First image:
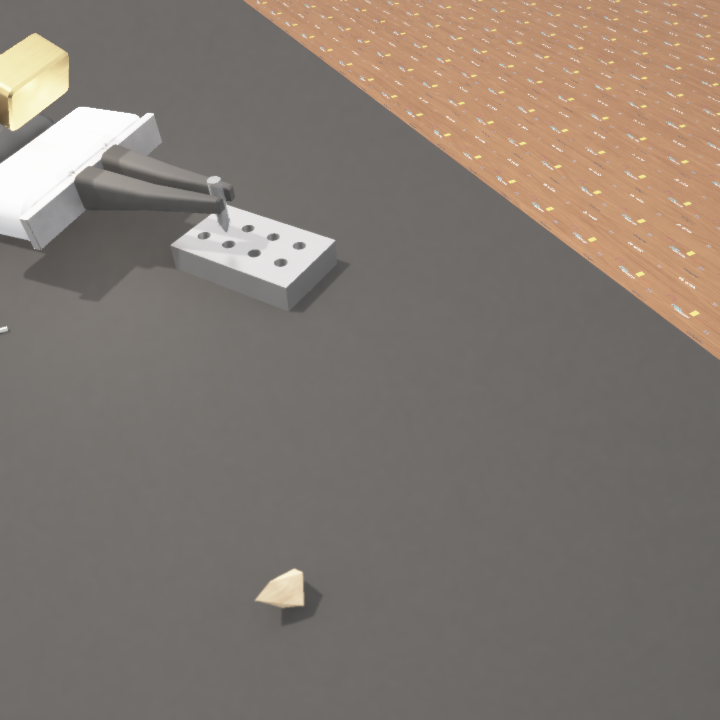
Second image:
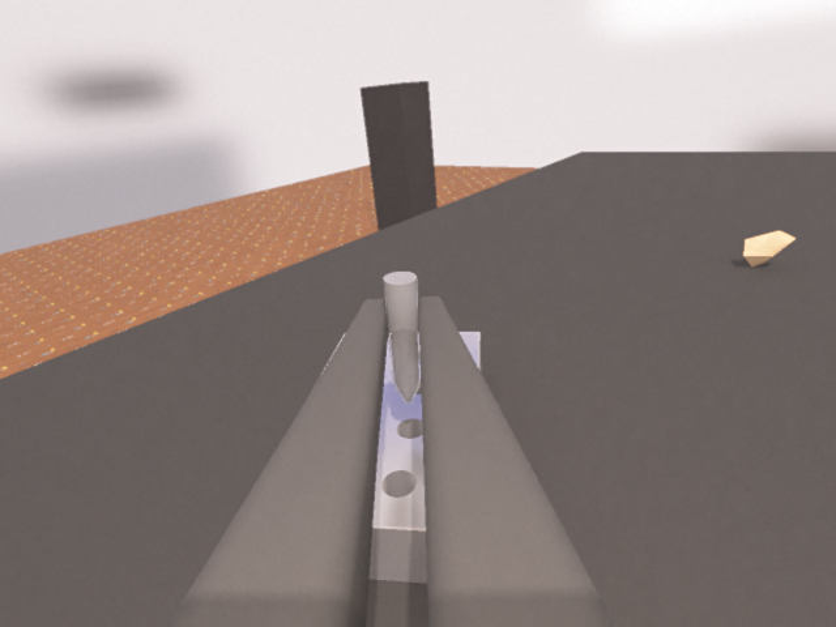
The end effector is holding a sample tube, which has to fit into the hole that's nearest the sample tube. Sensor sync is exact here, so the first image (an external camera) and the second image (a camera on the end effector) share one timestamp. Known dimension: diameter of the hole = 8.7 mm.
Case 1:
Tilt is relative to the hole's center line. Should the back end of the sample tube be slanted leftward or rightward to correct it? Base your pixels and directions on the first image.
It should be slanted rightward.
